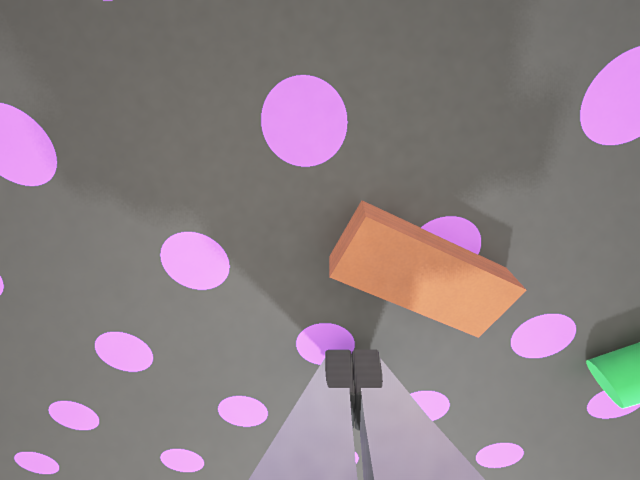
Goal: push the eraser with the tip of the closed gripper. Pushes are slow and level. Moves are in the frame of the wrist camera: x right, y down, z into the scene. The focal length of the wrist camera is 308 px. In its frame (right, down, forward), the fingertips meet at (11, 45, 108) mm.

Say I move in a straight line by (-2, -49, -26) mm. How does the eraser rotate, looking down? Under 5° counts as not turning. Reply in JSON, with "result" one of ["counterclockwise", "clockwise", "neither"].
{"result": "clockwise"}
